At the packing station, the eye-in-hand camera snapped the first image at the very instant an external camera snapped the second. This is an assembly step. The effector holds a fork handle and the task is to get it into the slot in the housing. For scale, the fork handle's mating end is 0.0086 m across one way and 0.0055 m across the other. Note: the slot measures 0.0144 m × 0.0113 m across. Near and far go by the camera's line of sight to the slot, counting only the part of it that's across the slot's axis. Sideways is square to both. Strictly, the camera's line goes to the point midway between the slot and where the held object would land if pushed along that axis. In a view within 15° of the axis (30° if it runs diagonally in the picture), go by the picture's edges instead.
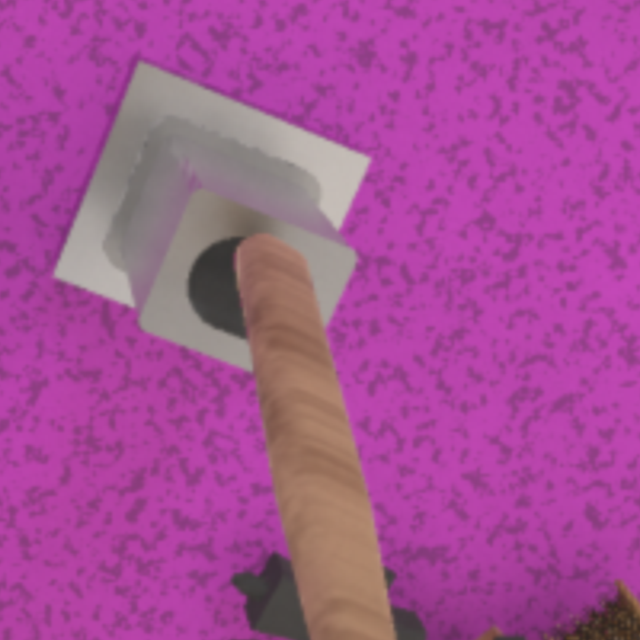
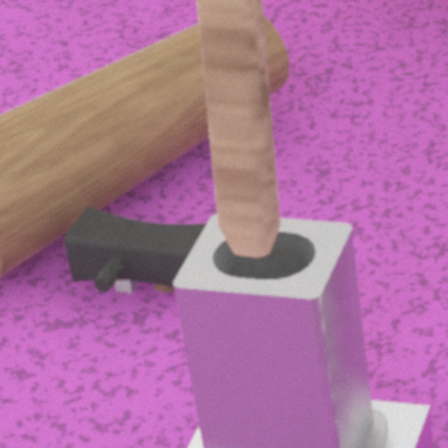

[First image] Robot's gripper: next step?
Tilt the fork handle's back end 6.9° to the right and 6.4° toward the viewer, pivoting on its leading end. Roll it 4.9° anticlockwise, as seen from its back end. Shift the fork handle 4.2 mm to the left and 4.3 mm away from the viewer. Then slide it straight in.
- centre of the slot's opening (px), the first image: [247, 290]
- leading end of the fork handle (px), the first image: [268, 250]
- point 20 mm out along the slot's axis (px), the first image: [272, 338]
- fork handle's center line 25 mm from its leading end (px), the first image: [289, 347]
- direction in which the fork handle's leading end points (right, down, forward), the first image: [-0.04, -0.53, 0.85]
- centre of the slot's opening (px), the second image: [264, 254]
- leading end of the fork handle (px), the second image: [251, 250]
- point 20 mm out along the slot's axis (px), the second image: [246, 133]
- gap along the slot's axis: 5.0 mm
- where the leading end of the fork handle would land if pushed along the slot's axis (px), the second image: [256, 280]
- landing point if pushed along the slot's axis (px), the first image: [262, 240]
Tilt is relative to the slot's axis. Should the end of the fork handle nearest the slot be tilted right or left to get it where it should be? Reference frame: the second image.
right
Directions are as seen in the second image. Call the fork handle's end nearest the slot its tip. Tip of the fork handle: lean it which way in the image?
Right
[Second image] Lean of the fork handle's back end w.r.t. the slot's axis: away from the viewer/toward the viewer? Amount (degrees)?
8.9° away
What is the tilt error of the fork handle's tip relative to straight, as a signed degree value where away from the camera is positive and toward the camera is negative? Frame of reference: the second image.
-8.9°
